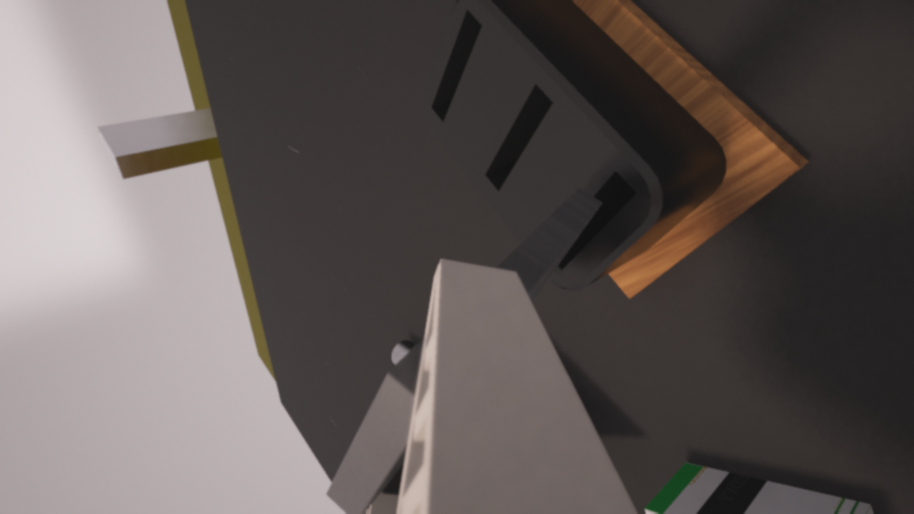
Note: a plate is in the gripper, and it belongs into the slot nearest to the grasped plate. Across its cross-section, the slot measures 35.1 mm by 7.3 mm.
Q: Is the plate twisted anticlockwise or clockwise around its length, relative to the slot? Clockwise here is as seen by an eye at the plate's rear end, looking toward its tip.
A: Anticlockwise
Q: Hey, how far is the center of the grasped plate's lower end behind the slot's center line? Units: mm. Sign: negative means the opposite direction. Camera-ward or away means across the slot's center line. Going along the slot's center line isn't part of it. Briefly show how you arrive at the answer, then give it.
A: Tip at (555, 246), slot at (586, 225)
Gap along the axis ≈ 8.0 mm
Pushed straight in, it lands at (574, 237)
Its miss has a component of 15.5 px away from the viewer
Scale that way ≈ 2.85 px/mm
Offset = 15.5 / 2.85 = 5.4 mm
Final answer: +5.4
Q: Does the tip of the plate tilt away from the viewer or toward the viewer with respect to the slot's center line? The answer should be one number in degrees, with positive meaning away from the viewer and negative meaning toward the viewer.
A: +18
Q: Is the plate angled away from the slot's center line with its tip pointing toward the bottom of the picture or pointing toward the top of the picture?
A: Up
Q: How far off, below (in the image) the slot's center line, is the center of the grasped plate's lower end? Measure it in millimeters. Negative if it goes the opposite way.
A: +1.4
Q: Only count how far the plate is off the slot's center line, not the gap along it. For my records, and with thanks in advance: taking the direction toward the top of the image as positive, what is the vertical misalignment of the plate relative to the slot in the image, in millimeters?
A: -1.4 mm
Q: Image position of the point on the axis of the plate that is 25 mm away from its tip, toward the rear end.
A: (519, 288)
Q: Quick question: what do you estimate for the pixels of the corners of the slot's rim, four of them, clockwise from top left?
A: (615, 170), (636, 193), (561, 270), (546, 251)
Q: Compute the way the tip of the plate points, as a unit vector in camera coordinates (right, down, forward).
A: [0.50, -0.39, 0.77]
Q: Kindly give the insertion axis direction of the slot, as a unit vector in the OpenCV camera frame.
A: [0.78, -0.34, 0.53]
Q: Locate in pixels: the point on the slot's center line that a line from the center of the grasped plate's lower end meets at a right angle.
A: (566, 235)
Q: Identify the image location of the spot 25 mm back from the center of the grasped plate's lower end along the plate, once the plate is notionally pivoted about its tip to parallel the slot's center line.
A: (486, 281)
